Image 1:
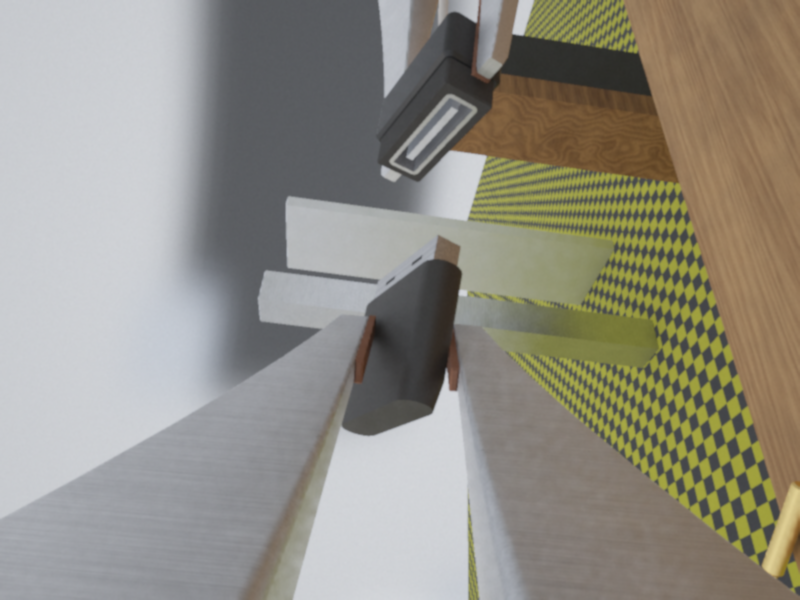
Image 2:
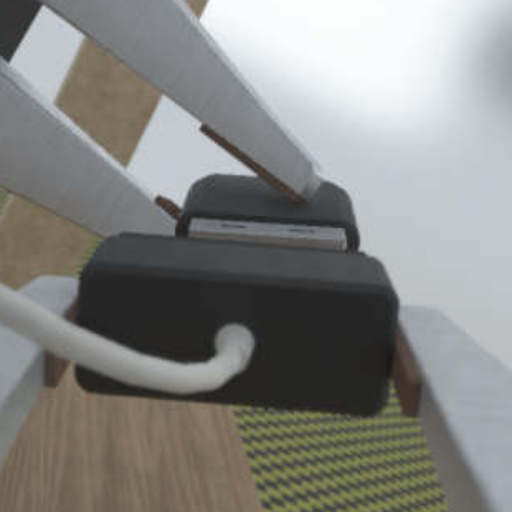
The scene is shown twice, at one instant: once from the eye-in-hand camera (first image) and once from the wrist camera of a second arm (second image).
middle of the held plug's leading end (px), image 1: (416, 264)
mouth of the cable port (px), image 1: (430, 137)
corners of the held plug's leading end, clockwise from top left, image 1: (378, 280), (438, 233), (461, 245), (398, 290)
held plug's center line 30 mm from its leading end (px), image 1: (392, 380)
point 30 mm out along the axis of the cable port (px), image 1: (417, 232)
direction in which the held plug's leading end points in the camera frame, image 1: [0.19, -0.85, 0.49]
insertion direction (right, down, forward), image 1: [0.12, -0.87, 0.48]
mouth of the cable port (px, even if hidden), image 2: (238, 287)
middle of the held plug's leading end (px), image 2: (266, 250)
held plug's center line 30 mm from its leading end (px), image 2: (268, 206)
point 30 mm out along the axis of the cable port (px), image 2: (242, 239)
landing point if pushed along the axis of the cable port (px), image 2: (267, 310)
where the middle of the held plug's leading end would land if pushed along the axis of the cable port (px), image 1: (431, 151)
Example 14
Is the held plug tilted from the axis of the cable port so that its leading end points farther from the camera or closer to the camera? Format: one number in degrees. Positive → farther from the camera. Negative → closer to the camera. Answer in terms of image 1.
+0.8
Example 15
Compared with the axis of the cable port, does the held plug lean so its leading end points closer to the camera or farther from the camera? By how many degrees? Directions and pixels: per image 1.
farther, 0.8 deg
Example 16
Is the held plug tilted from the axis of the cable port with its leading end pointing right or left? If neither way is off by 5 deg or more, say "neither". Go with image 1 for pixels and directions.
neither
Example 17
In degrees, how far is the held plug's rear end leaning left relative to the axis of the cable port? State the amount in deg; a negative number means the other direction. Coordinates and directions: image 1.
+3.8
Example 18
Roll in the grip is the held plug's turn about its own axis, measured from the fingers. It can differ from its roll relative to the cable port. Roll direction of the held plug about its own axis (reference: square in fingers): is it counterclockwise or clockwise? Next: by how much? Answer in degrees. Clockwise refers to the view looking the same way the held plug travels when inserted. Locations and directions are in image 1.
clockwise, 29.2 deg
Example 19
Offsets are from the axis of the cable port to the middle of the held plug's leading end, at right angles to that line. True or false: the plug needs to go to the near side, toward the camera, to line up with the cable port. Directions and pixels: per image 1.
True
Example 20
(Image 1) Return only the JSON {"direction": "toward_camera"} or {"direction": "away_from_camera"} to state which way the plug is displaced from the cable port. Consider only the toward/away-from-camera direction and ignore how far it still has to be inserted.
{"direction": "away_from_camera"}
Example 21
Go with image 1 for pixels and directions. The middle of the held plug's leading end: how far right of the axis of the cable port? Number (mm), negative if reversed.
+0.7
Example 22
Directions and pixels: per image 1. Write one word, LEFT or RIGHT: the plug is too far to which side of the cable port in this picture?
RIGHT
